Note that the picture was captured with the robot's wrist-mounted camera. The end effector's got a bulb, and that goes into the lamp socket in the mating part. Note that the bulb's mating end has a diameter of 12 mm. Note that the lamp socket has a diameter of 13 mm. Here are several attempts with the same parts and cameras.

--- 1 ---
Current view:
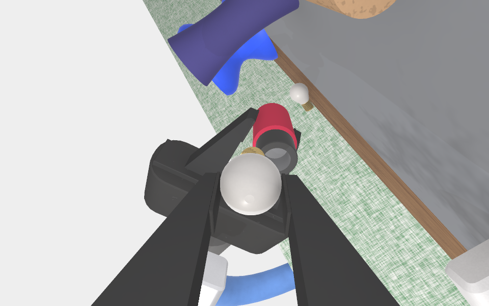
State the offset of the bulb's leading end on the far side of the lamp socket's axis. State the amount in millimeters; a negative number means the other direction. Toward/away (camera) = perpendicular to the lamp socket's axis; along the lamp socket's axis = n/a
-4
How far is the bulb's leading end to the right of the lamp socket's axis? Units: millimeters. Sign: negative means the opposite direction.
-11
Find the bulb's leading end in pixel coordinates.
(252, 158)

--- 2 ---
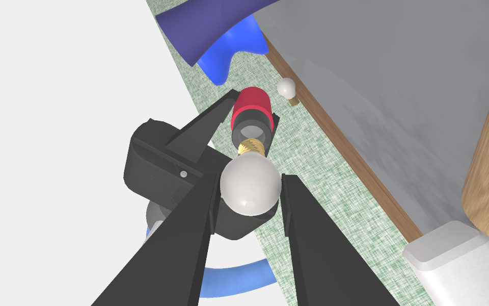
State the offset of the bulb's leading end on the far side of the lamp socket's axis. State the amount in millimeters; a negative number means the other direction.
0
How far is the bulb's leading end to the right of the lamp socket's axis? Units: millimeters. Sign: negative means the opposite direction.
0
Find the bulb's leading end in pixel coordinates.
(251, 149)

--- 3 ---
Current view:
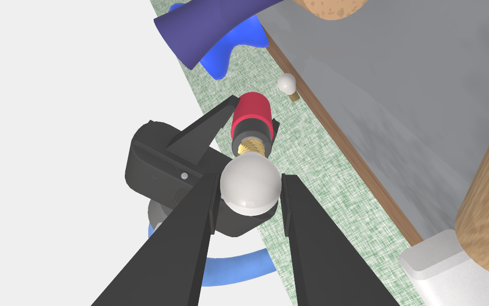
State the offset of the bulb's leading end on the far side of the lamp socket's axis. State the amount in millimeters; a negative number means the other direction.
-5
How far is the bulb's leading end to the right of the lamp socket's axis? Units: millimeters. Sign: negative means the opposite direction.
0
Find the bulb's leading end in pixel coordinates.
(251, 149)

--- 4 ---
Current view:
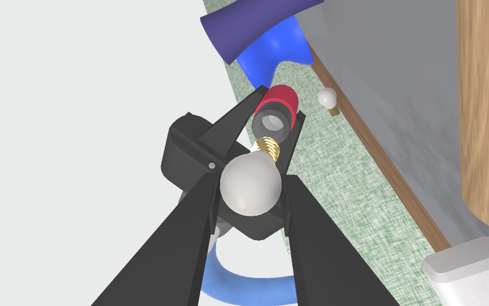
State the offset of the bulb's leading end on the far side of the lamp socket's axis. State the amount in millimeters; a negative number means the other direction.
1
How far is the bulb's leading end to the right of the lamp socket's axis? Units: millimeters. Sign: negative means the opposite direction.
2
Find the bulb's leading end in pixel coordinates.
(267, 147)

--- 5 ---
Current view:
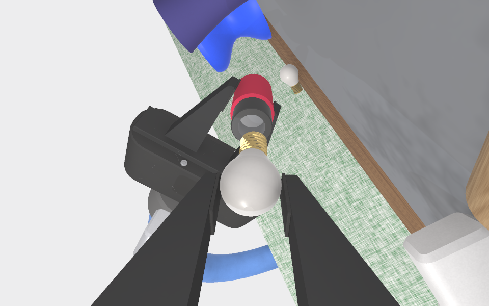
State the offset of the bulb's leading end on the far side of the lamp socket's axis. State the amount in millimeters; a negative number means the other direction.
1
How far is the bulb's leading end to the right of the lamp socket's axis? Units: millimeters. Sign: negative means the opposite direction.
1
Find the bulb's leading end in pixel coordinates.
(253, 141)

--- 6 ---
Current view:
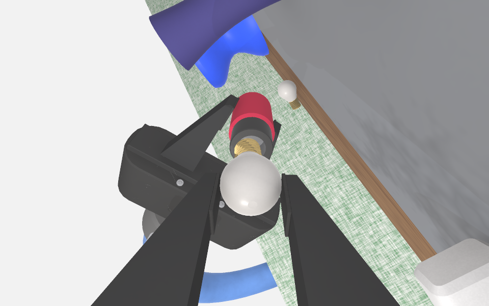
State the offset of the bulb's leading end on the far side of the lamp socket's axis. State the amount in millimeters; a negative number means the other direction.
0
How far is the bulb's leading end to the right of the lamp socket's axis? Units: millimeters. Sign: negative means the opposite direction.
-2
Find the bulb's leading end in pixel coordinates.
(247, 149)

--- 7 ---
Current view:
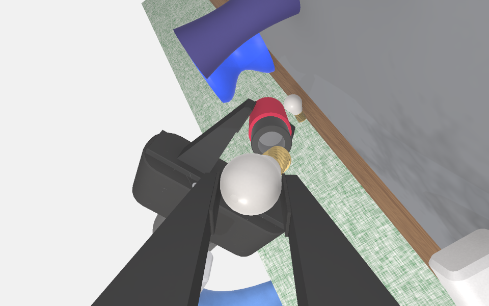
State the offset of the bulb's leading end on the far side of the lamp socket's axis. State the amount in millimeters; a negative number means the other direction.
2
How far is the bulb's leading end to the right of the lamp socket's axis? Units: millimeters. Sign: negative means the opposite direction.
3
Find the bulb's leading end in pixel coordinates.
(279, 158)

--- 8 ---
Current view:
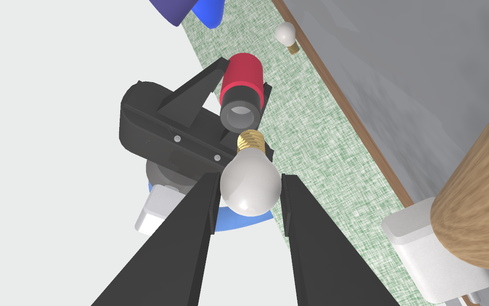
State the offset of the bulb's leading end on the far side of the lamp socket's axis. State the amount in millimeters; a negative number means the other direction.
0
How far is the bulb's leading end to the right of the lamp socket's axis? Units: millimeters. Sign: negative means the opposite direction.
5
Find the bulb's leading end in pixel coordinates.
(251, 139)
